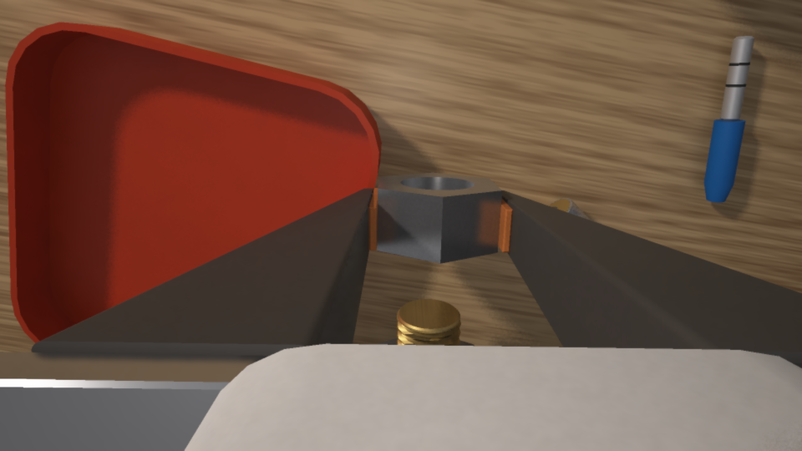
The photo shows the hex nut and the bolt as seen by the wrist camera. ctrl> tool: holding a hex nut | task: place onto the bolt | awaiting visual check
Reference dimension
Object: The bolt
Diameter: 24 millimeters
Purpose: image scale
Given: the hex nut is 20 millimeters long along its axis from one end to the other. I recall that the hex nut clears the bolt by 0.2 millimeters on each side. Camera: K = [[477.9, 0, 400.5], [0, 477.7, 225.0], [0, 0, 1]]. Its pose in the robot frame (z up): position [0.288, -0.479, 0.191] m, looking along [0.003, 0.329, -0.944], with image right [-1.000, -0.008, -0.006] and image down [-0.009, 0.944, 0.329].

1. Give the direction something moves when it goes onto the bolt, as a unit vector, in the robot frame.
[0.00, 1.00, 0.00]
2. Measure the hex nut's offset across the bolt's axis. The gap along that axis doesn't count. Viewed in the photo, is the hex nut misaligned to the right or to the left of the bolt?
Right
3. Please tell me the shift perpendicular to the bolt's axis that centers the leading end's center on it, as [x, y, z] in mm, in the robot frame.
[1.2, 0.0, -1.8]
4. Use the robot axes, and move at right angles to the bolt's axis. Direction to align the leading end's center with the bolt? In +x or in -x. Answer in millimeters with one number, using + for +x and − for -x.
+1.2
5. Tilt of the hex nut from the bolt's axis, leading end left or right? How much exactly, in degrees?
0°
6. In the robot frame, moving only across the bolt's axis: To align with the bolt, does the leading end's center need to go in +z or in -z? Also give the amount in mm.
1.8 mm -z
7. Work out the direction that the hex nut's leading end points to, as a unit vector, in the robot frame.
[0.01, 1.00, 0.07]
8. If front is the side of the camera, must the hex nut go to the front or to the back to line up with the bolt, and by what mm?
To the back, 1.7 mm.
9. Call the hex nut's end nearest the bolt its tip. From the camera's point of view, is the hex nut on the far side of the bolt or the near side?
The near side
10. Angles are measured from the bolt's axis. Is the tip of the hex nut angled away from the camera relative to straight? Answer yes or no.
no
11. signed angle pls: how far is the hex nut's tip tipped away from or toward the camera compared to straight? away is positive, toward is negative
-4°
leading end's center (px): [435, 242]
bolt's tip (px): [428, 313]
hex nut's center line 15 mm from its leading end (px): [436, 199]
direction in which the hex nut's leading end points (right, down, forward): [-0.02, 0.96, 0.26]
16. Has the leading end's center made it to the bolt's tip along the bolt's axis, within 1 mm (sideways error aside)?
no
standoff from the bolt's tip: 28.5 mm
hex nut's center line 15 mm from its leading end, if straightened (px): [436, 199]
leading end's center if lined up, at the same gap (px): [431, 240]
